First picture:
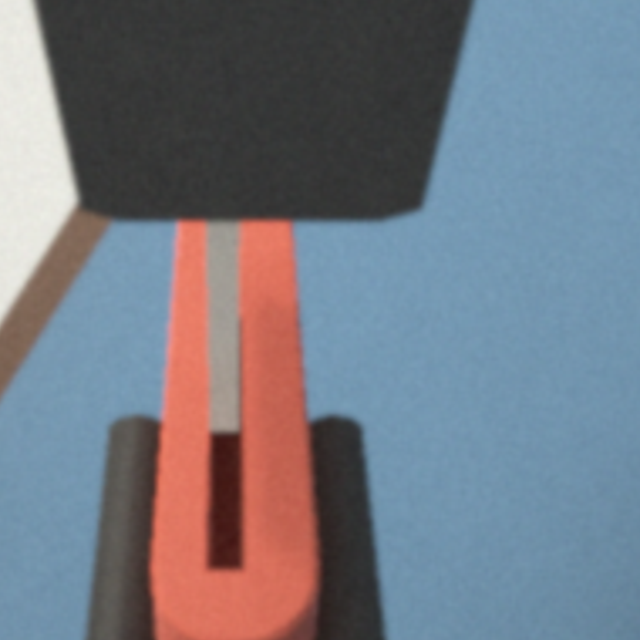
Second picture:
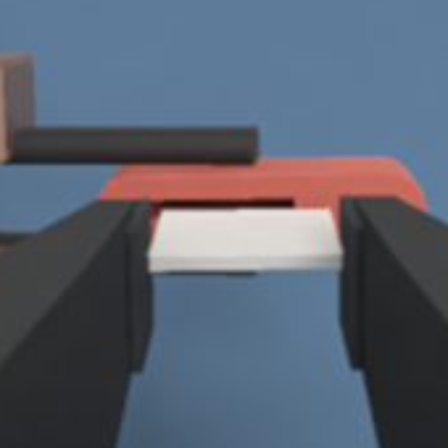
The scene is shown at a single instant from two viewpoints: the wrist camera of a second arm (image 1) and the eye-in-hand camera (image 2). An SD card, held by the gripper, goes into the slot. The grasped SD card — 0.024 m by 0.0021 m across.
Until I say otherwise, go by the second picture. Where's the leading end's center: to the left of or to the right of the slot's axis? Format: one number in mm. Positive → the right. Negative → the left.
4.9
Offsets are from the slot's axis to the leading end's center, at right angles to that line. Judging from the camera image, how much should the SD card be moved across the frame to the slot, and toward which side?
4.9 mm toward the left
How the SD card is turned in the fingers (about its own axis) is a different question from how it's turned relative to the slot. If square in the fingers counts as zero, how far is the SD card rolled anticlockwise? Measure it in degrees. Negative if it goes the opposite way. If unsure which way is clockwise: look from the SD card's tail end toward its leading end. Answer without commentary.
0
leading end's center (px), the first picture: x=225, y=310
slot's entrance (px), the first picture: x=226, y=426
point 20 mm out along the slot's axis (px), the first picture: x=224, y=234
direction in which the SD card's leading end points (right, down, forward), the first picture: [0.00, 0.85, 0.53]
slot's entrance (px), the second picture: x=213, y=208
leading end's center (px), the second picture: x=245, y=217
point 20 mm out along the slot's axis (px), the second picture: x=209, y=233
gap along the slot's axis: 8.0 mm
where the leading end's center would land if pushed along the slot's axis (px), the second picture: x=245, y=207
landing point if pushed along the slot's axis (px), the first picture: x=226, y=379
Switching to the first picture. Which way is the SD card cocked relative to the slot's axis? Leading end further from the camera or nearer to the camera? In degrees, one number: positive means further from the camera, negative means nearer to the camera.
0
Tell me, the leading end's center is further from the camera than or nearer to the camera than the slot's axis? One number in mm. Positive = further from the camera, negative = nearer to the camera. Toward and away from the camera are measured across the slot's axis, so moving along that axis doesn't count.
4.9
